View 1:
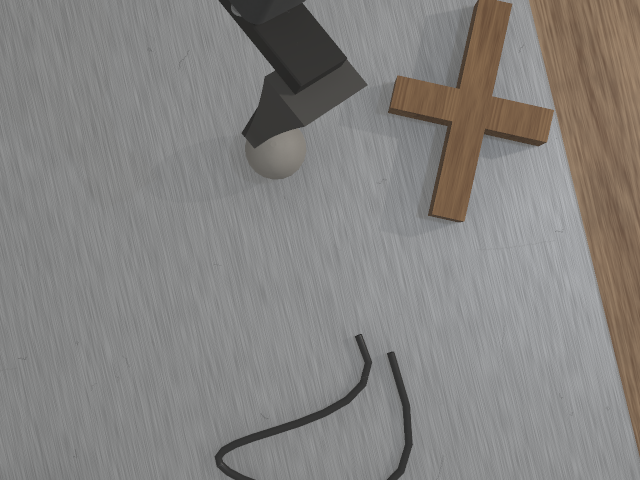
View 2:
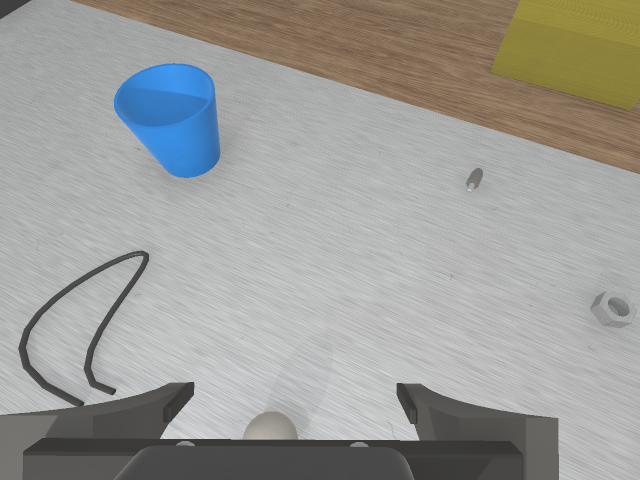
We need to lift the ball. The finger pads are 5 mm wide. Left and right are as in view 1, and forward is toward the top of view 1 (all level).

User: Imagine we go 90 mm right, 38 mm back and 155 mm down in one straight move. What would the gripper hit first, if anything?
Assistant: Nothing
